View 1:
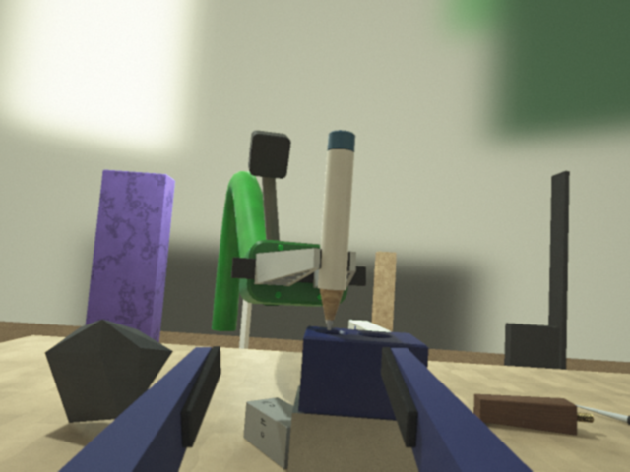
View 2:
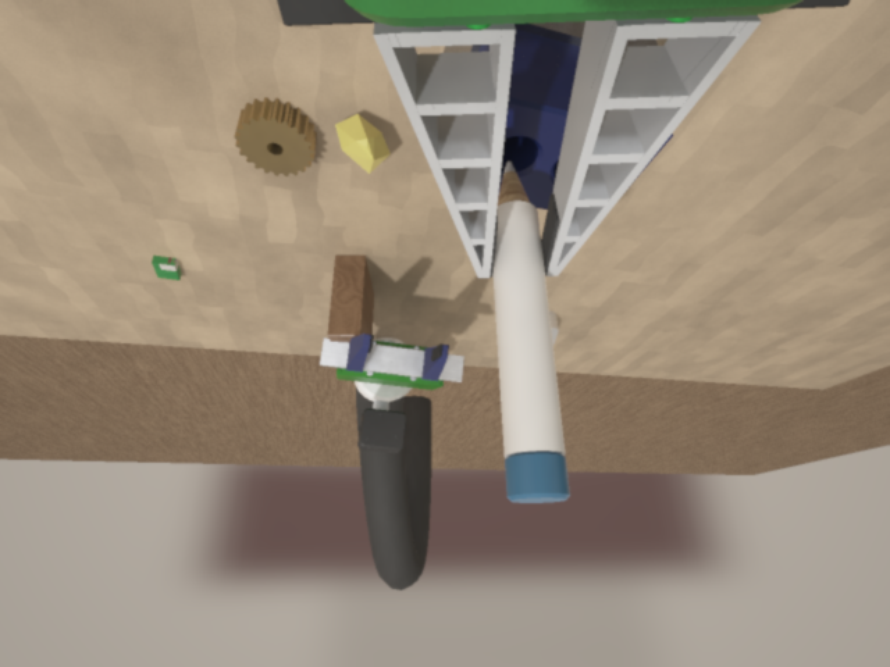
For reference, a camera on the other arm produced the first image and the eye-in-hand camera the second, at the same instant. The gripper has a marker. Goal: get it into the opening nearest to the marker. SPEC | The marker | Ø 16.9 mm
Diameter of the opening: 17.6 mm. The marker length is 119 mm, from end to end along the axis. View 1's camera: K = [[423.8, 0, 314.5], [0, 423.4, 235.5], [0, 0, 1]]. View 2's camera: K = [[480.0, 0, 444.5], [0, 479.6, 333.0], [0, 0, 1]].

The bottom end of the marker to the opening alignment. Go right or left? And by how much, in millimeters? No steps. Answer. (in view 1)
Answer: 1.8 mm right
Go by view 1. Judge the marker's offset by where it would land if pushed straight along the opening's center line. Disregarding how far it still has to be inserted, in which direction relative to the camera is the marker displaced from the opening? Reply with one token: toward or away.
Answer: toward
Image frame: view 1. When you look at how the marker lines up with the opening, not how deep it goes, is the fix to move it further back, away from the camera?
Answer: Yes
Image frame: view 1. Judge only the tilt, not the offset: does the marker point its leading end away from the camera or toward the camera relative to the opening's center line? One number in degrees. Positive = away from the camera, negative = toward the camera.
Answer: 2
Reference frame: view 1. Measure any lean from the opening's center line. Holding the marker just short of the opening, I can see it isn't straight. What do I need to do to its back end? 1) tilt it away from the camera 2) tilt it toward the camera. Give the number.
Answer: 1
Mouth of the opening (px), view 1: (331, 332)
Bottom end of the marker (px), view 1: (328, 330)
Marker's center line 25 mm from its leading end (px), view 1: (331, 288)
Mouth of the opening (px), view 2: (514, 158)
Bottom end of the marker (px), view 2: (509, 163)
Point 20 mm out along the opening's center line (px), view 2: (519, 199)
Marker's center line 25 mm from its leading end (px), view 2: (513, 217)
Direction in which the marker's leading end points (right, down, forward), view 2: [-0.01, -0.91, 0.41]
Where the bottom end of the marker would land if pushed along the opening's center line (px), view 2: (508, 160)
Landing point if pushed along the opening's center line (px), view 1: (328, 332)
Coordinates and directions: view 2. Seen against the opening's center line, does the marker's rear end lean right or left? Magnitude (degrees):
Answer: 1 deg left
